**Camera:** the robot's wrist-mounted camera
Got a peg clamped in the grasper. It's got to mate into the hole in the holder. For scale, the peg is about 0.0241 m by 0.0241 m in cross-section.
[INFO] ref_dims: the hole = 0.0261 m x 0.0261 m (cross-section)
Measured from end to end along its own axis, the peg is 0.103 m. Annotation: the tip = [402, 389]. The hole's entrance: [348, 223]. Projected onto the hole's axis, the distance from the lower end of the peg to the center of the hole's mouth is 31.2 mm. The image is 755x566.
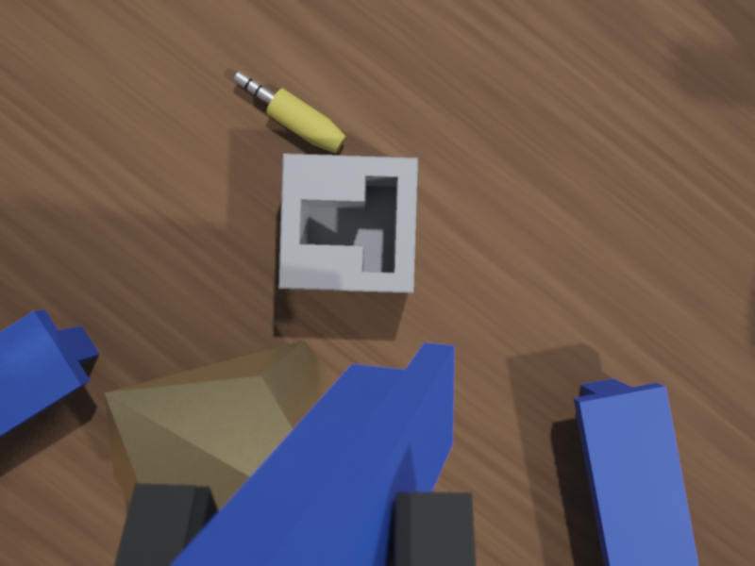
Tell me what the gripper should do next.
Swing the peg's tail end 17.2° right and 14.4° toward the top of the picture, pivoting on its tip. Move the peg 13.4 mm left and 40.0 mm toward the top of the picture. Then push it straight in.
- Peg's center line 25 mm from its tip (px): [368, 439]
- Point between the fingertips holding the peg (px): [305, 505]
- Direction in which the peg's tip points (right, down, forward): [0.29, -0.26, 0.92]
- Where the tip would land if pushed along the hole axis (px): [398, 371]
